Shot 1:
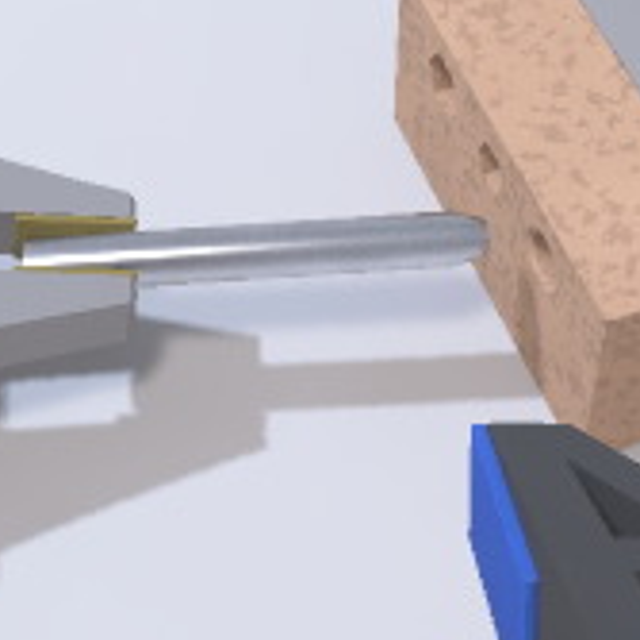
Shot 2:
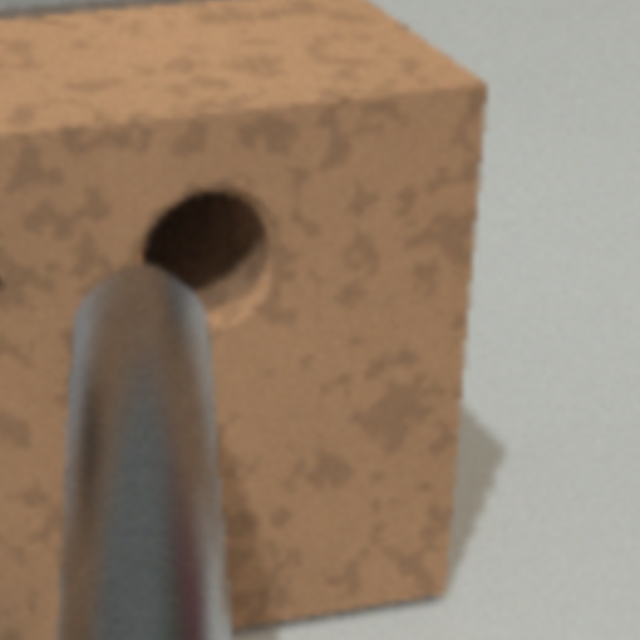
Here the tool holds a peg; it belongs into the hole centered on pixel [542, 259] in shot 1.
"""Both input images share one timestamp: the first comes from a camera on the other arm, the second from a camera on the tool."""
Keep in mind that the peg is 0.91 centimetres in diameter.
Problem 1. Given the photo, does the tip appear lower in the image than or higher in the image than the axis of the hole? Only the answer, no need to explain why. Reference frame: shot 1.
higher
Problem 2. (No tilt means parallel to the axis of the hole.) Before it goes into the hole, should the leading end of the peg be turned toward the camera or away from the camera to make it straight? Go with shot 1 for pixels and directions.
away
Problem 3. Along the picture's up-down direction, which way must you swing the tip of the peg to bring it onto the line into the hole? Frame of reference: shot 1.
Upward
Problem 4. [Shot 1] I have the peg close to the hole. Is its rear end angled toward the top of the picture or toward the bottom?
Top
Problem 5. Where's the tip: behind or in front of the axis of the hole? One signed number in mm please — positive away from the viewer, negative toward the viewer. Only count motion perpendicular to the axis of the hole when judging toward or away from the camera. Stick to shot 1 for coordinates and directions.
+3.5
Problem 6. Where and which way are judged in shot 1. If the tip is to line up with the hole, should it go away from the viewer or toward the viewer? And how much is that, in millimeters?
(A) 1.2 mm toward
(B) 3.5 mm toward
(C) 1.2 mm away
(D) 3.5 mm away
B
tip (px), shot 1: [487, 236]
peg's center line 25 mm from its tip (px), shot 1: [334, 246]
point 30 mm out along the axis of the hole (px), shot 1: [369, 314]
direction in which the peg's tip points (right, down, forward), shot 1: [1.00, -0.06, 0.02]
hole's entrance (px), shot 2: [209, 260]
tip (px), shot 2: [140, 301]
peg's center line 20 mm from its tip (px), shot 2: [142, 439]
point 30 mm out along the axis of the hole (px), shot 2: [371, 440]
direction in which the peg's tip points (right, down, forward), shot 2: [-0.01, -0.57, 0.82]
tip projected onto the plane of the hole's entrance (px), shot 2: [112, 267]
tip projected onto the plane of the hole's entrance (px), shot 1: [523, 225]
